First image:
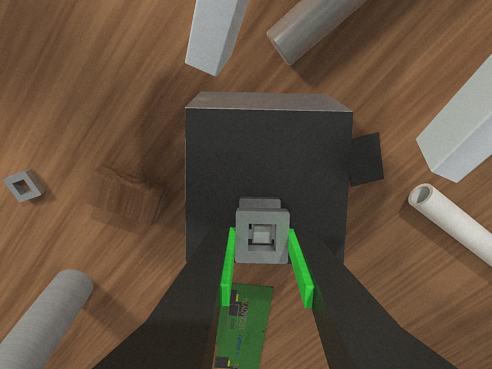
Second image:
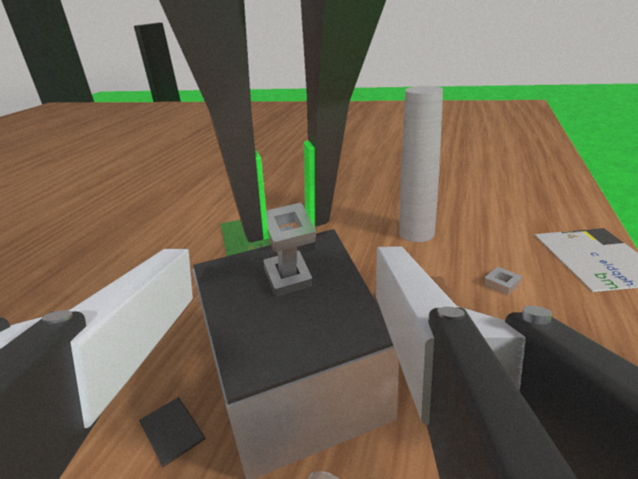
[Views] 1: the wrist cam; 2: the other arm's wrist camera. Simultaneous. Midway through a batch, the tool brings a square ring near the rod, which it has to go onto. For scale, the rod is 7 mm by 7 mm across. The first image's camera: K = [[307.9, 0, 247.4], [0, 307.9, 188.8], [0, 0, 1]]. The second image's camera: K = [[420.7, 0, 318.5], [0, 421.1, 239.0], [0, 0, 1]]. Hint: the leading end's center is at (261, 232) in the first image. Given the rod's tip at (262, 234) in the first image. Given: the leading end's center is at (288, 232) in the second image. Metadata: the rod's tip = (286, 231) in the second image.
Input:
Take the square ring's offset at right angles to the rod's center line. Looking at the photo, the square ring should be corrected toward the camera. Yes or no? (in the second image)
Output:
No
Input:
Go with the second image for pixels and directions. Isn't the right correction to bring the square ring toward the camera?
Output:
No
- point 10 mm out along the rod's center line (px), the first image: (263, 242)
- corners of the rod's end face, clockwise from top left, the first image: (254, 226), (270, 226), (270, 242), (253, 242)
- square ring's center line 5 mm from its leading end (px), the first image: (261, 236)
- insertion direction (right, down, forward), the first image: [0.00, -0.12, 0.99]
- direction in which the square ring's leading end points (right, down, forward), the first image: [0.00, -0.12, 0.99]
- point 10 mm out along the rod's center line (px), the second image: (286, 214)
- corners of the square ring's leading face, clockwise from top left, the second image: (261, 222), (301, 213), (315, 242), (274, 252)
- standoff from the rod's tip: 0.0 cm
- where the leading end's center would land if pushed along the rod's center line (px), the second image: (288, 232)
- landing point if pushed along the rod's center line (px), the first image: (261, 232)
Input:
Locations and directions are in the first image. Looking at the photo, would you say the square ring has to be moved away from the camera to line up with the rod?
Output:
Yes
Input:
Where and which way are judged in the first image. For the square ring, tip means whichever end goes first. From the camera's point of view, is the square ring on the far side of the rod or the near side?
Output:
The near side
